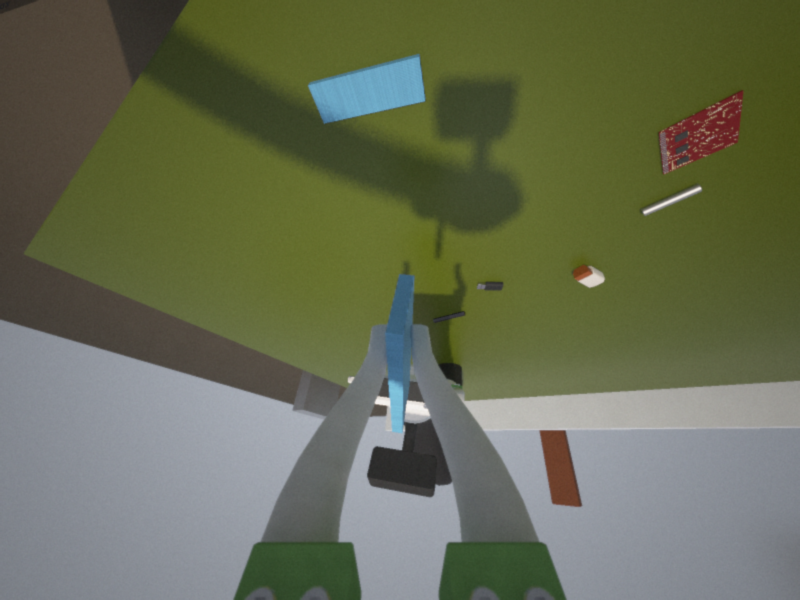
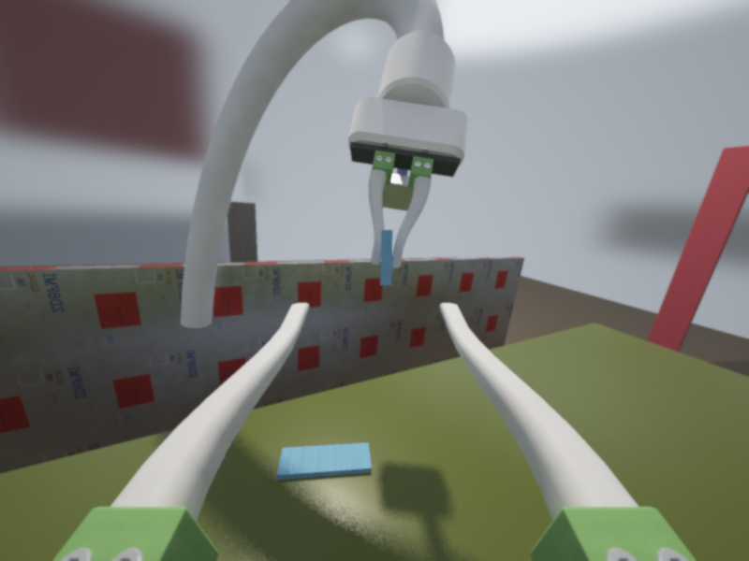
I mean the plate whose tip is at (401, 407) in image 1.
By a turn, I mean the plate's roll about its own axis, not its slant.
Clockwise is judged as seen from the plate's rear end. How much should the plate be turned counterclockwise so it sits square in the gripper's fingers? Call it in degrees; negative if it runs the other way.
+9
